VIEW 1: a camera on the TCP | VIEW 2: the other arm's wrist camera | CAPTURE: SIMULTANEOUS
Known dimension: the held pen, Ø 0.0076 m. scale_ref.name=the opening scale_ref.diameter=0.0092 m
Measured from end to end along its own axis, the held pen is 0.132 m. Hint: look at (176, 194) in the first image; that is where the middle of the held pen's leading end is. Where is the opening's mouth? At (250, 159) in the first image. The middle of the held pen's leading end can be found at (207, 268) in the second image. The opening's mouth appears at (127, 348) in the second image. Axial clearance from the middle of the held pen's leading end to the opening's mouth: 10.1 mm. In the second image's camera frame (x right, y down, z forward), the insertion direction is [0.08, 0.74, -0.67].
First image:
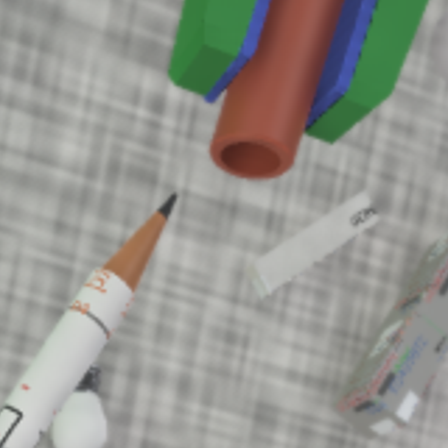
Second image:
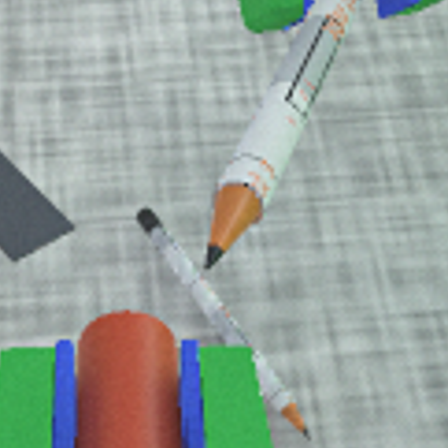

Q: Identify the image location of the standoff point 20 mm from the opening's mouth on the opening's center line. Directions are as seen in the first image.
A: (208, 296)
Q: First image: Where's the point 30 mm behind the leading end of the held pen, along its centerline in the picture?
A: (56, 371)
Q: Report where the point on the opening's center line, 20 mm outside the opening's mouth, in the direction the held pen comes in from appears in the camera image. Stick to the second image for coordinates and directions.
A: (125, 253)
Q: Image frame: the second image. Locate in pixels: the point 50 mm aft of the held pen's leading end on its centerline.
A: (295, 87)
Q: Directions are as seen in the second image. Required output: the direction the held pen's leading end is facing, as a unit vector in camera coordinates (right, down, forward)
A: [-0.27, 0.70, -0.66]
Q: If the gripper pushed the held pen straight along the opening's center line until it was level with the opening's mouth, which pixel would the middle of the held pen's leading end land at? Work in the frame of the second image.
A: (211, 317)
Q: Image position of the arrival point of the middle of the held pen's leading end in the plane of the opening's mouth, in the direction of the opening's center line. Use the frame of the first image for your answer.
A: (197, 120)
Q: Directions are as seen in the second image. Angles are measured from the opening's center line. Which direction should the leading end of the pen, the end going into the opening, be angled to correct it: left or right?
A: right
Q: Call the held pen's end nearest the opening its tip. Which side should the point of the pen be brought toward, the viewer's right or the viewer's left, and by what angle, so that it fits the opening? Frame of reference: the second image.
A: The viewer's right, 20°
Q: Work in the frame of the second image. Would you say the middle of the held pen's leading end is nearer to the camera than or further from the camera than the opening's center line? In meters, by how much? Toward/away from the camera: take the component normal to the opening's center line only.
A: nearer, 0.0043 m
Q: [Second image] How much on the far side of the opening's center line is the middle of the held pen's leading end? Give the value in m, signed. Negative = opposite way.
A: -0.0043
